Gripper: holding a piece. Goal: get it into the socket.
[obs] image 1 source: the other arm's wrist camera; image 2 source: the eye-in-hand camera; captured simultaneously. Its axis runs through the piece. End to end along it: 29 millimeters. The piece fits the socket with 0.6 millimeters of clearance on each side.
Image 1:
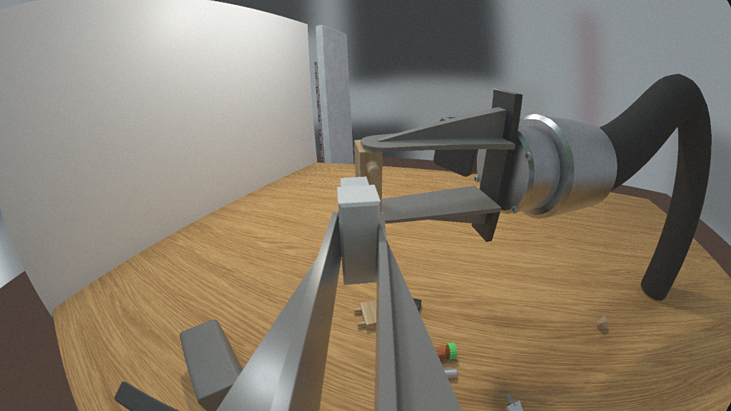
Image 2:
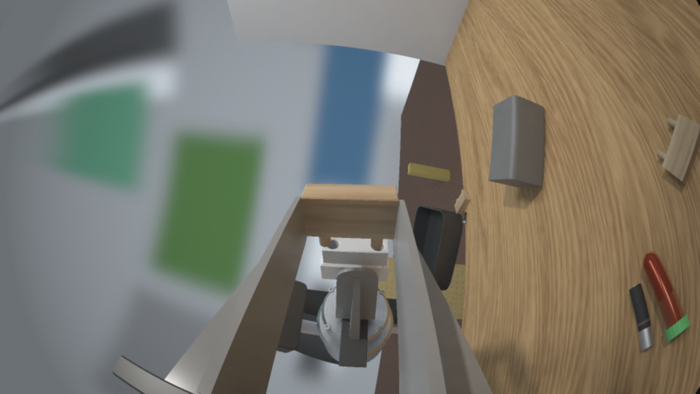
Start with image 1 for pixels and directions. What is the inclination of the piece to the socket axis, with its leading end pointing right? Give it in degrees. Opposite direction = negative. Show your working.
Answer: Leading end at [375, 196]
20 mm back along its center line: [367, 178]
If it were straight, that would be at [369, 178]
The difference has a component of 1.3 px left
At about 1.89 px/mm, that's 1.3 / 1.89 = 0.7 mm
Its back end leans asin(0.7 / 20) = 2° that way, so its leading end points right
=> 2
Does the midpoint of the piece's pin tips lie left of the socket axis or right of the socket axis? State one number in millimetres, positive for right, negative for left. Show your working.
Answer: Leading end at [375, 196], socket at [354, 213]
Gap along the axis ≈ 11.1 mm
Pushed straight in, it lands at [379, 208]
Its miss has a component of 25.5 px right
Scale that way ≈ 2.36 px/mm
Offset = 25.5 / 2.36 = 10.8 mm
=> 10.8
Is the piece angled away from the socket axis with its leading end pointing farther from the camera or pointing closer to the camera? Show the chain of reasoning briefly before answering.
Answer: Leading end at [375, 196]
20 mm back along its center line: [367, 178]
If it were straight, that would be at [369, 178]
The difference has a component of 1.1 px closer to the camera
At about 1.71 px/mm, that's 1.1 / 1.71 = 0.6 mm
Its back end leans asin(0.6 / 20) = 2° that way, so its leading end points farther from the camera
=> Farther
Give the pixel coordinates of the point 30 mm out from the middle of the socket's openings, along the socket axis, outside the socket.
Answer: [349, 184]
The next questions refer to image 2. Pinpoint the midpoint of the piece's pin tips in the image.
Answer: [350, 245]
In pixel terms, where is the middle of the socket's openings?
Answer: [355, 244]
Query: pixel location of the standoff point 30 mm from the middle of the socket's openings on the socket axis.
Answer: [356, 198]
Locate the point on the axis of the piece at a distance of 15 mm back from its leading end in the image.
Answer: [350, 219]
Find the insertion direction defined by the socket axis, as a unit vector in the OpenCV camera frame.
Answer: [0.00, 0.81, 0.58]
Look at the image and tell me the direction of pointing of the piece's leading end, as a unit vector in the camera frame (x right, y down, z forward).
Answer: [0.02, 0.83, 0.55]
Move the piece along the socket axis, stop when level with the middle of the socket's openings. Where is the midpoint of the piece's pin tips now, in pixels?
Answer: [350, 260]
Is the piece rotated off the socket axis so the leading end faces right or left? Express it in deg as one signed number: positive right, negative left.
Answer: 1
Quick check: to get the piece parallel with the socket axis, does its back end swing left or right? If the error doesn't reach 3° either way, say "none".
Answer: none
